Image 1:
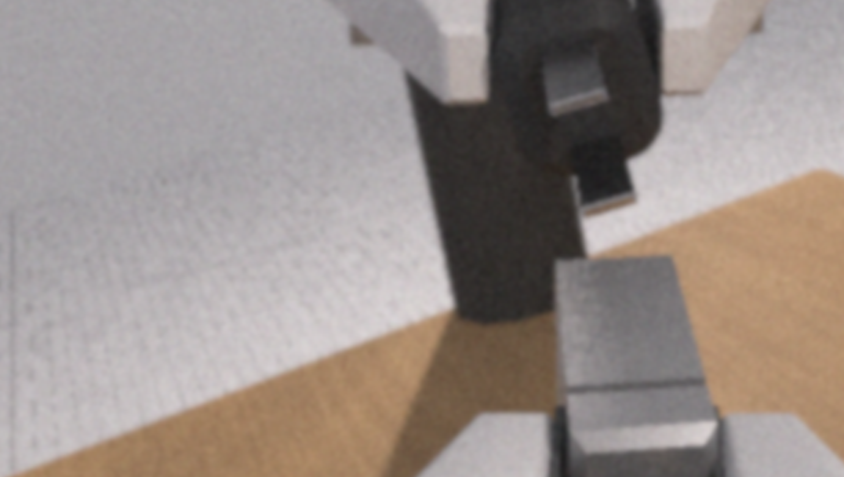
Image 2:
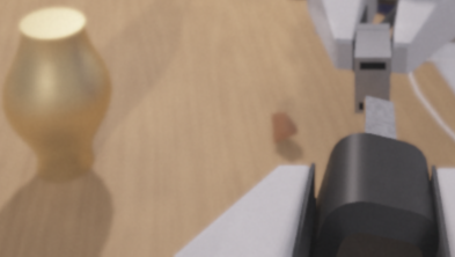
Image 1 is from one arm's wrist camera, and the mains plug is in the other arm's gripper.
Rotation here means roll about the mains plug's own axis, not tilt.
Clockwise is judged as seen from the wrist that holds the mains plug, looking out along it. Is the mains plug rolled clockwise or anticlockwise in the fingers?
clockwise
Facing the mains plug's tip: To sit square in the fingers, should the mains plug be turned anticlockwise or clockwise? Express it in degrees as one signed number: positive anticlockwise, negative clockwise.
-15
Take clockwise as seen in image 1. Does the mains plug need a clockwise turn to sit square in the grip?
yes
